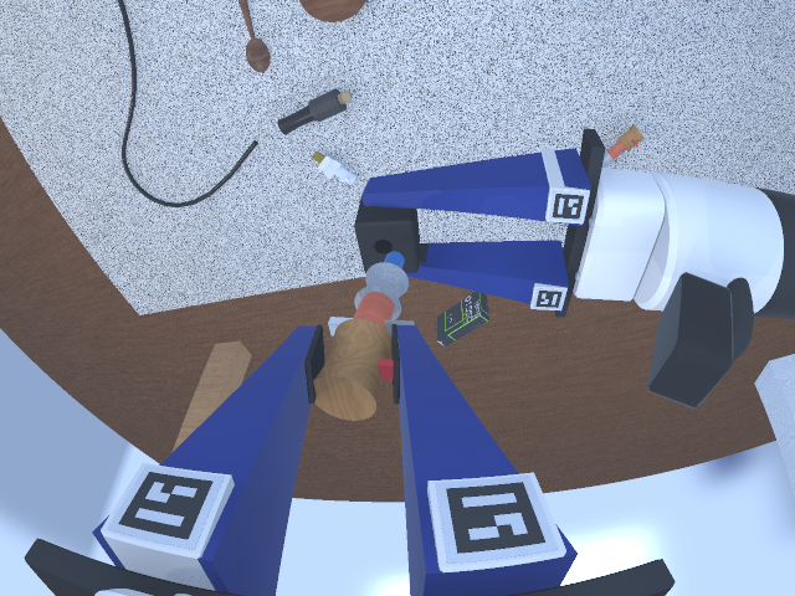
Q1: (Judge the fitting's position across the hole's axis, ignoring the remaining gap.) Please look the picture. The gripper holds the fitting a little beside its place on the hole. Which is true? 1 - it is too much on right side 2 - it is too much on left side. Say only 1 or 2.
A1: 1
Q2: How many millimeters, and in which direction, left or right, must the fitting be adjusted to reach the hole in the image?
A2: 6.1 mm, left
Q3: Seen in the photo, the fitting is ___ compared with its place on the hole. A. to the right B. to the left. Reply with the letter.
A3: A
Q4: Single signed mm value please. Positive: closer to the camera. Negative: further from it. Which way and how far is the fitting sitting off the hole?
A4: 1.6
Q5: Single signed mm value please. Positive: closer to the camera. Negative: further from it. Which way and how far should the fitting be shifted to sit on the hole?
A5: -1.6
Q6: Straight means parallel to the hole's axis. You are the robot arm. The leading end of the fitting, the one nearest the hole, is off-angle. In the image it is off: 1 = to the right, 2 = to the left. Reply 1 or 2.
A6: 1
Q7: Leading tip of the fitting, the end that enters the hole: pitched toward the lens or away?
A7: Away
